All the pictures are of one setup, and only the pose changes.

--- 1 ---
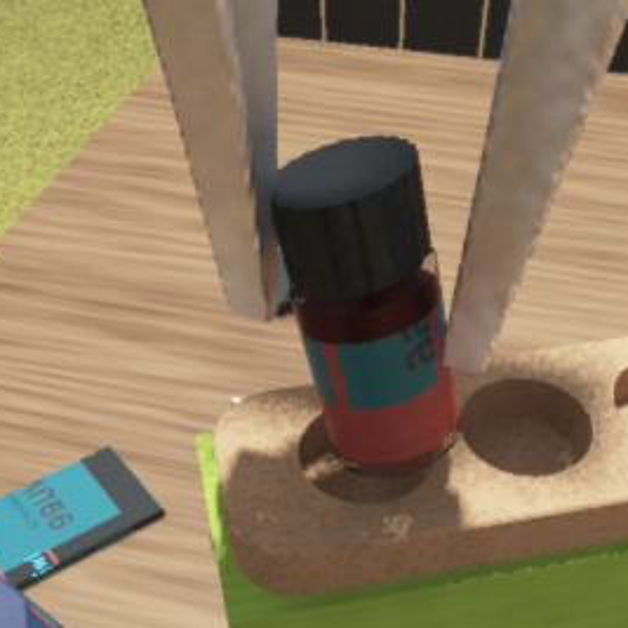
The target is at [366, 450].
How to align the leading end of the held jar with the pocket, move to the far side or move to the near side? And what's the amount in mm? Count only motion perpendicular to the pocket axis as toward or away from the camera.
1.3 mm to the far side
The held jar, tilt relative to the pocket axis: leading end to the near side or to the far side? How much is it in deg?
9° to the near side
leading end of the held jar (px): [398, 444]

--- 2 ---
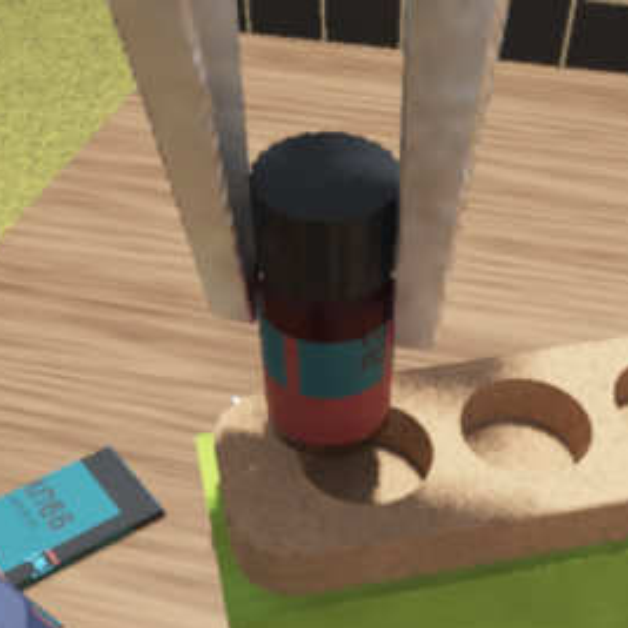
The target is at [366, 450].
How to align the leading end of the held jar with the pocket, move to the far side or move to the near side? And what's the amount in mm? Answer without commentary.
7.2 mm to the near side
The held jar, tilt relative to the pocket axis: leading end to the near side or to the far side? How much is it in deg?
0°
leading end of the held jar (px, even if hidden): [328, 418]

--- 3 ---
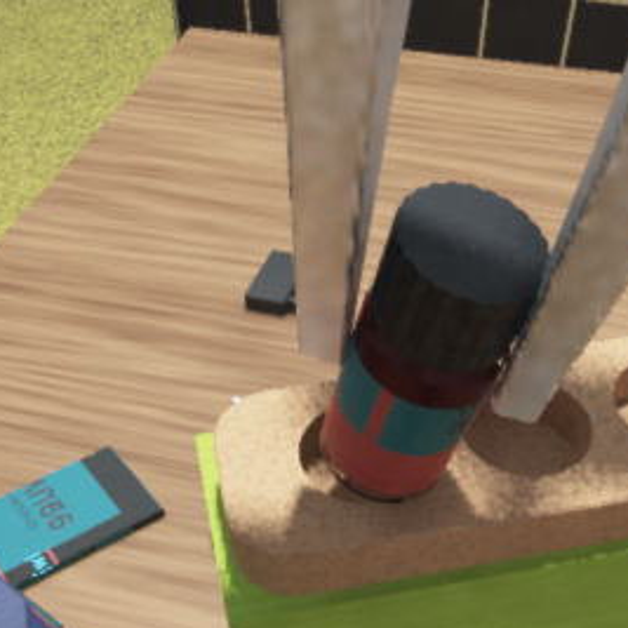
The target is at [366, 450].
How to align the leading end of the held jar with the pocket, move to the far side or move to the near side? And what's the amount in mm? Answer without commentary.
2.9 mm to the far side
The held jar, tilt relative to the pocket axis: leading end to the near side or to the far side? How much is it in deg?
5° to the far side
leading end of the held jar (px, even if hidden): [379, 455]

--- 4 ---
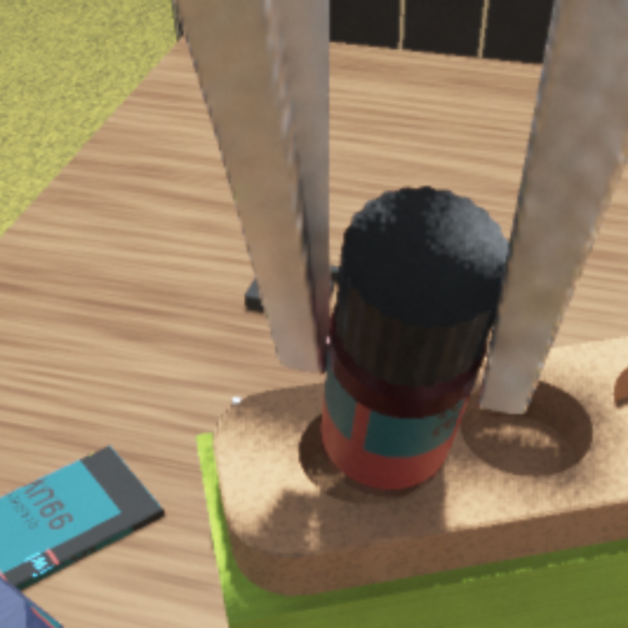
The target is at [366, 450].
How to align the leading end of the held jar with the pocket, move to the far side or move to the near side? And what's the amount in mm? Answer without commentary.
1.4 mm to the far side
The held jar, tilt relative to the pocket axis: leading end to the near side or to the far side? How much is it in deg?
13° to the far side
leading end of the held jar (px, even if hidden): [383, 444]

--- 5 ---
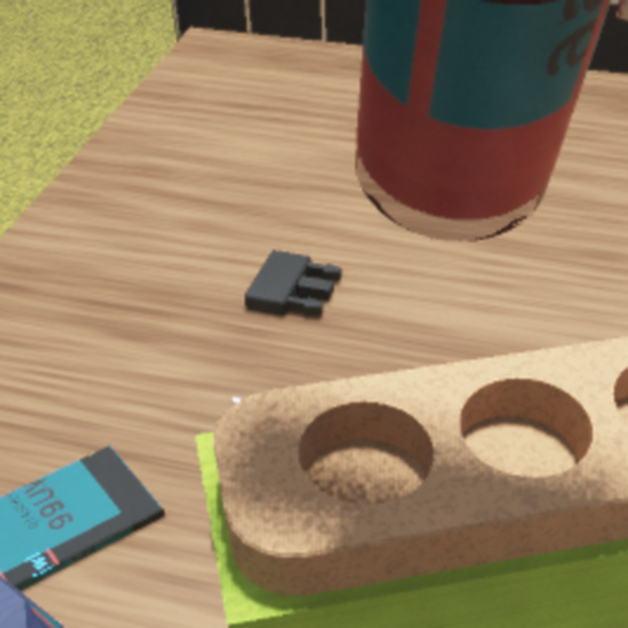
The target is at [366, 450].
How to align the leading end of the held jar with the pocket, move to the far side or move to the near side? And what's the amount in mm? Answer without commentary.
7.4 mm to the far side
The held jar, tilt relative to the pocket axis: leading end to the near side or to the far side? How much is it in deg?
10° to the far side
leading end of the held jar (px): [448, 180]

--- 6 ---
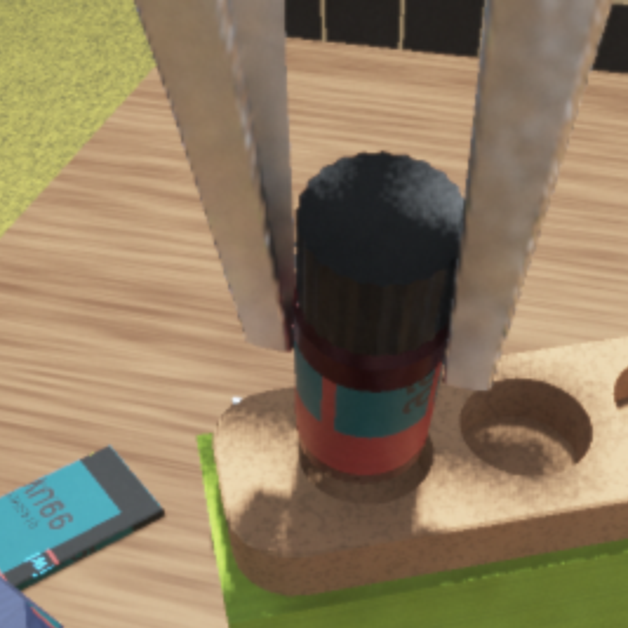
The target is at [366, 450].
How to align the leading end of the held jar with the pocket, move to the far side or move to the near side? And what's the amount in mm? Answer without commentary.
1.8 mm to the far side
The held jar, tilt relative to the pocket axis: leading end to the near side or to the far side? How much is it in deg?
10° to the far side
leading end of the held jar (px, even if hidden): [361, 433]

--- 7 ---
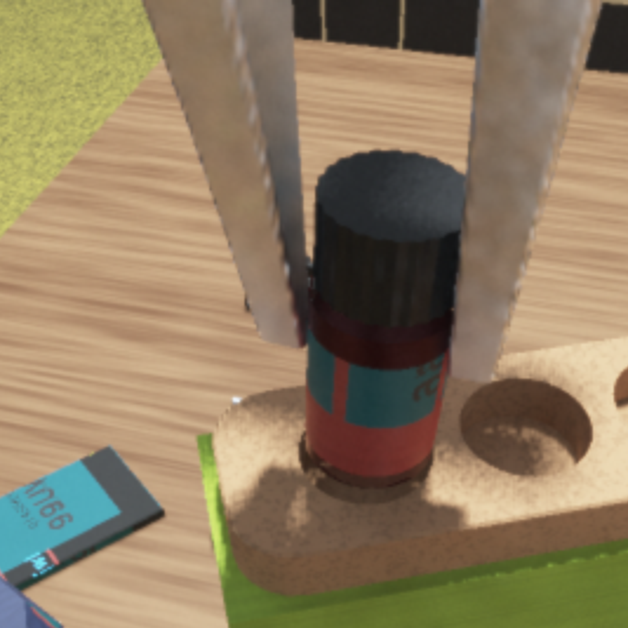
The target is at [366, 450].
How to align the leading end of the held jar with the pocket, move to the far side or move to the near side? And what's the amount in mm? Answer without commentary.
1.9 mm to the far side
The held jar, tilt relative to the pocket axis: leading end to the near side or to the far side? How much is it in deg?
2° to the near side
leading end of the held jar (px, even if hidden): [368, 448]
